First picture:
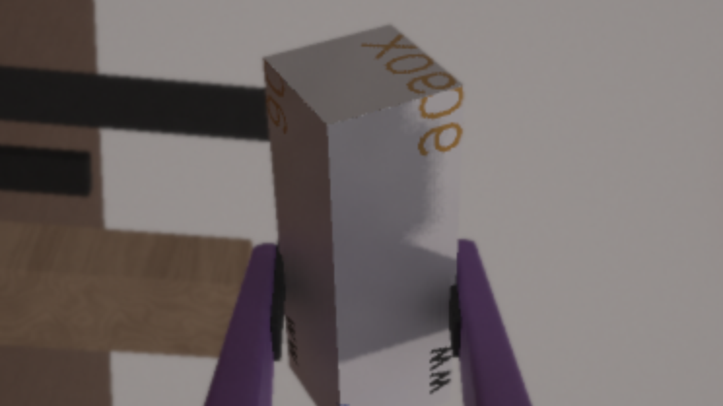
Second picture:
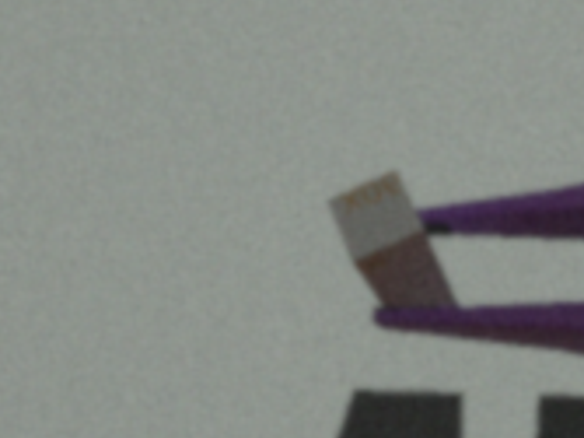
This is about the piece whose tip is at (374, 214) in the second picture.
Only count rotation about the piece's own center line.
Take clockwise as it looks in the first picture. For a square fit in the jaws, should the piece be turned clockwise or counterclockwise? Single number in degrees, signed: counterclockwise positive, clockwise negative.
-27
